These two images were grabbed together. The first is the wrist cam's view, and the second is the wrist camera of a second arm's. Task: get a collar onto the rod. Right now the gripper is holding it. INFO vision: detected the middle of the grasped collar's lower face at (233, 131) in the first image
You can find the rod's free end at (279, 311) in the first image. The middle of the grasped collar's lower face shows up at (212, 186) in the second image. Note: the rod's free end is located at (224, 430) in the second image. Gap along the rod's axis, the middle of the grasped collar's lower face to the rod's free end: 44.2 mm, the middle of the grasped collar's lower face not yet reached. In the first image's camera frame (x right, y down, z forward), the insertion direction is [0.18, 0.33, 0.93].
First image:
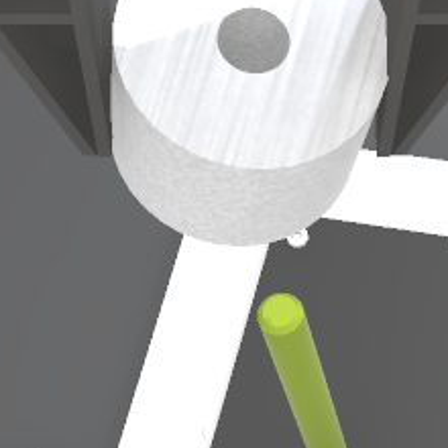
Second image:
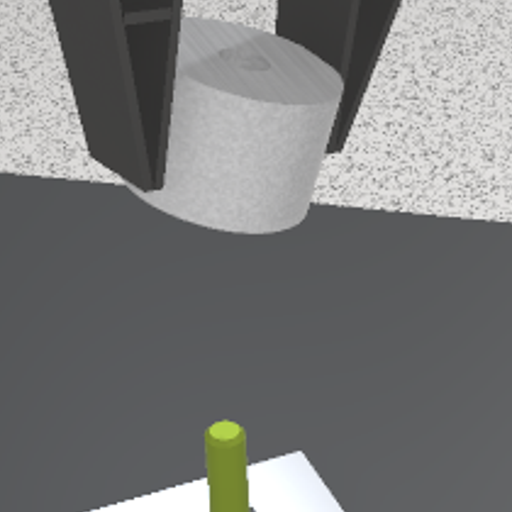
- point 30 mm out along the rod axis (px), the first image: (242, 204)
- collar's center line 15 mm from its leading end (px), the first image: (248, 64)
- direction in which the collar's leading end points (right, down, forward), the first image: [-0.11, 0.24, 0.97]
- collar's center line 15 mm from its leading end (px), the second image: (236, 91)
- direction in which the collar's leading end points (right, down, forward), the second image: [-0.26, 0.79, 0.55]
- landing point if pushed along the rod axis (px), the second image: (227, 423)
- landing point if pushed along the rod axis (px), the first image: (289, 302)

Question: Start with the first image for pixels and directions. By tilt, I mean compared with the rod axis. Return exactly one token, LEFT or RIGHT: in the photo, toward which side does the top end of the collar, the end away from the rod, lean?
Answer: RIGHT

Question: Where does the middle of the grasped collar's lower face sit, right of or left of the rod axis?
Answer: right

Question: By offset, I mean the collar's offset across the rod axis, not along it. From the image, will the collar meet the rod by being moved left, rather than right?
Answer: Yes

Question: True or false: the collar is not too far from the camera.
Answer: False

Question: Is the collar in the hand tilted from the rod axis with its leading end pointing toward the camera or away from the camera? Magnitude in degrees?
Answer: away, 10 degrees

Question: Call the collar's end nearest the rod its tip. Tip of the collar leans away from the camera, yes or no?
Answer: Yes

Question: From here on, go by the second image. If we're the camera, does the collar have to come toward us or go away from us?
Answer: toward us

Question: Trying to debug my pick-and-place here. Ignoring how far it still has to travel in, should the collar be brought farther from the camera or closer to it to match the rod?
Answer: Closer
